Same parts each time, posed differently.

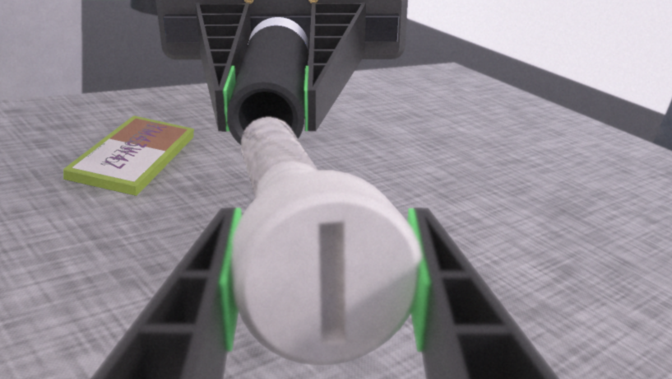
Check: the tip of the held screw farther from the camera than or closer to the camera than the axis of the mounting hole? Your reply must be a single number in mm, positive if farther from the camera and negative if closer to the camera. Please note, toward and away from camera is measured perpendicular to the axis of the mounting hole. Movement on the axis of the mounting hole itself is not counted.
-0.5
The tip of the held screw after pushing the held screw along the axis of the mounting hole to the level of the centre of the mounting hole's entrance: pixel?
[271, 119]

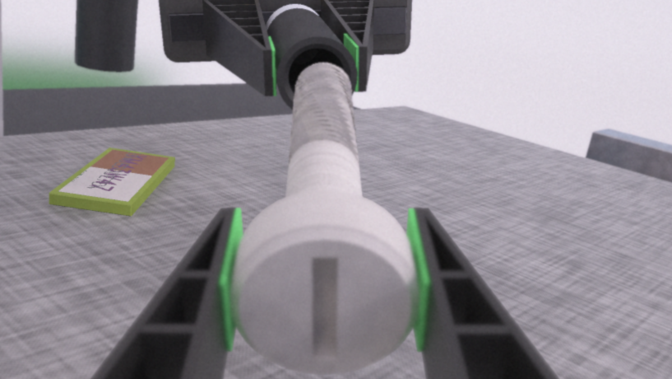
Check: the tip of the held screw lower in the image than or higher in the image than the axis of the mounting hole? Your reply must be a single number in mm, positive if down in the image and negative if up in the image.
0.0
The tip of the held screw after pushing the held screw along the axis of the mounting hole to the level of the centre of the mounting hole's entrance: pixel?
[317, 78]

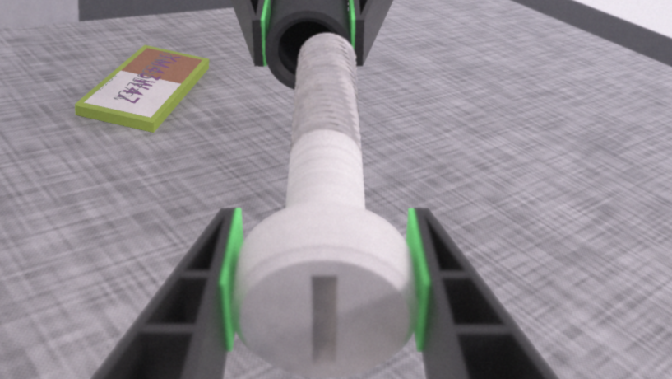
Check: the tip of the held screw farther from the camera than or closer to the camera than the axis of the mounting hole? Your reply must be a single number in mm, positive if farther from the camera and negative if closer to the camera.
-0.6
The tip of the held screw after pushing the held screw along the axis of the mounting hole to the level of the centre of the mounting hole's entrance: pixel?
[326, 51]

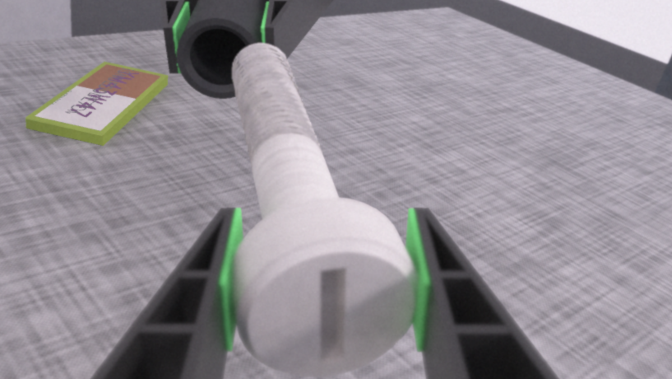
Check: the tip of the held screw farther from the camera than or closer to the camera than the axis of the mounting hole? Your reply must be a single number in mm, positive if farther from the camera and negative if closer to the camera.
-5.5
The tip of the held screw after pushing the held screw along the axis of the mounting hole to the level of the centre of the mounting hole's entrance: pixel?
[262, 57]

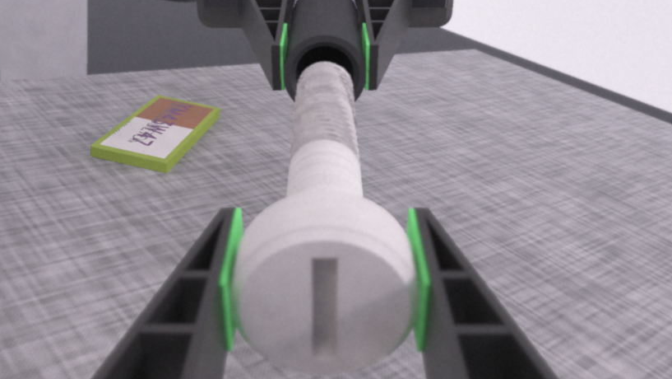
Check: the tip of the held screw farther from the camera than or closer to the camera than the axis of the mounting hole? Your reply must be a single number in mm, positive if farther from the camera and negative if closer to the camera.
0.0
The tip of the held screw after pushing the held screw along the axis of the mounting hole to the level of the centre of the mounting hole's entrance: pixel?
[324, 76]
